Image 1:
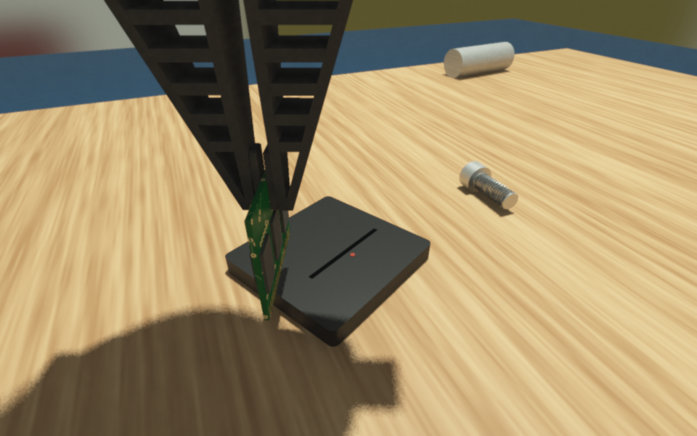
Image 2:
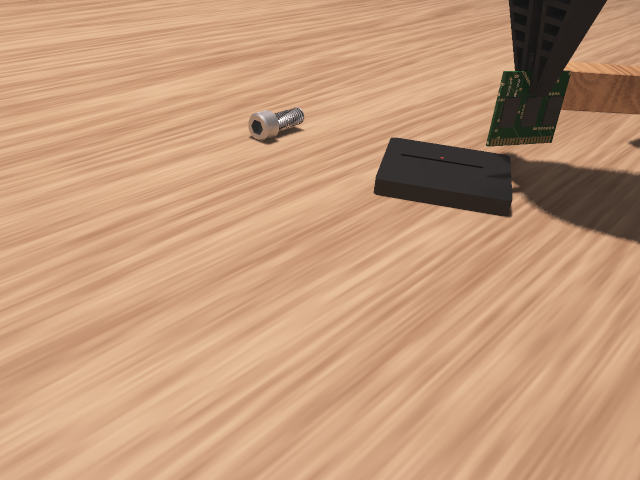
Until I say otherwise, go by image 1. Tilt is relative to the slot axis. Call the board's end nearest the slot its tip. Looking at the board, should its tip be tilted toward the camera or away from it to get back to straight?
toward
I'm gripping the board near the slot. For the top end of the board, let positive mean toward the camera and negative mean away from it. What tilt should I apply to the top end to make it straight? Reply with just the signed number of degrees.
-2
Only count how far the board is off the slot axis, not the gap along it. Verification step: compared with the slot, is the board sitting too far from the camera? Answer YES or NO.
NO
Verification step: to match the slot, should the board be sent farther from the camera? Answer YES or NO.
YES
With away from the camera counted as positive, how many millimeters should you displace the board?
26.3 mm
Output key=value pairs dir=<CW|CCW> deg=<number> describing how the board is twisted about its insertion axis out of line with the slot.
dir=CCW deg=39
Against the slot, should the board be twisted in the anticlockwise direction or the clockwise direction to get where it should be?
clockwise
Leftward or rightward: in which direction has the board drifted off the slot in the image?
Leftward
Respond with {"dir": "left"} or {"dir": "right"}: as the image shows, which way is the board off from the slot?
{"dir": "left"}
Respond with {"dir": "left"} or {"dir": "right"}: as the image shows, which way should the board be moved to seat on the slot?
{"dir": "right"}
